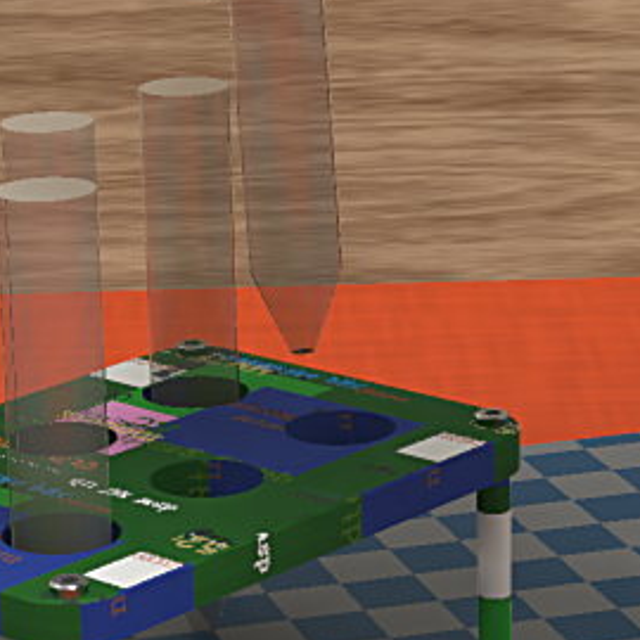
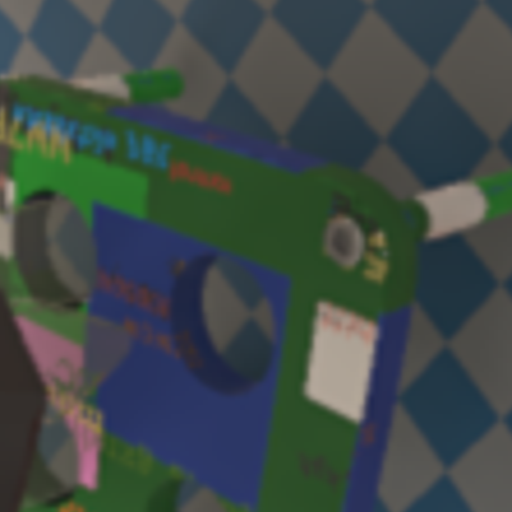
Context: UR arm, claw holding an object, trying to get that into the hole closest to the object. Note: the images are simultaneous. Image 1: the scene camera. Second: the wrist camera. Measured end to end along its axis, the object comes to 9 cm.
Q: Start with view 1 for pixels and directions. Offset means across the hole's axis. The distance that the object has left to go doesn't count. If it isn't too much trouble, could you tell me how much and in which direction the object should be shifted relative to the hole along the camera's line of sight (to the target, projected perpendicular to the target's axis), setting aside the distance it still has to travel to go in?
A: 2.7 mm toward the camera

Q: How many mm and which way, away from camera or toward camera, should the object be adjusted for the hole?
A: 2.7 mm toward the camera.

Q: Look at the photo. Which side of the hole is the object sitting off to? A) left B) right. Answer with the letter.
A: A

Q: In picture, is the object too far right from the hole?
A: No

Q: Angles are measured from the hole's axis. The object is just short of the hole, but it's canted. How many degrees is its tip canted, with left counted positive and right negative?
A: -3°

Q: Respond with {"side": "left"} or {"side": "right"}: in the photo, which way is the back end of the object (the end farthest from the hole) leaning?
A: {"side": "left"}

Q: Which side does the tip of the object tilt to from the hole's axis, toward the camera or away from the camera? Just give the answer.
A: Toward

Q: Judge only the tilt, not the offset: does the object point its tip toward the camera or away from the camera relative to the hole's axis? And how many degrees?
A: Toward, 4 degrees
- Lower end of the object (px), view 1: (302, 351)
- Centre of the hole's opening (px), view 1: (339, 427)
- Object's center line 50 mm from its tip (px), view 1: (277, 24)
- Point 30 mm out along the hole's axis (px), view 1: (334, 235)
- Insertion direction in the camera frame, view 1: [0.05, 0.97, 0.25]
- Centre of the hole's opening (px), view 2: (220, 325)
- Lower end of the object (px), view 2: (121, 340)
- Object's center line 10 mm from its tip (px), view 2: (56, 355)
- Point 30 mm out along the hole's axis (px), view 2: (39, 385)
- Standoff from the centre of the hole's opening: 11.3 mm
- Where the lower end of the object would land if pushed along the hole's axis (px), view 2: (184, 320)
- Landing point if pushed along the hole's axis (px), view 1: (304, 422)

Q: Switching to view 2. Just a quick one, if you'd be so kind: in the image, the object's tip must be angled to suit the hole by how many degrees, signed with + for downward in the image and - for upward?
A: -3°

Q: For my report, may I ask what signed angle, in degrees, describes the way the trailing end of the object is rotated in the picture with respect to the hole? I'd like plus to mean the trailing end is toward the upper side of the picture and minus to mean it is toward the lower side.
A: +3°
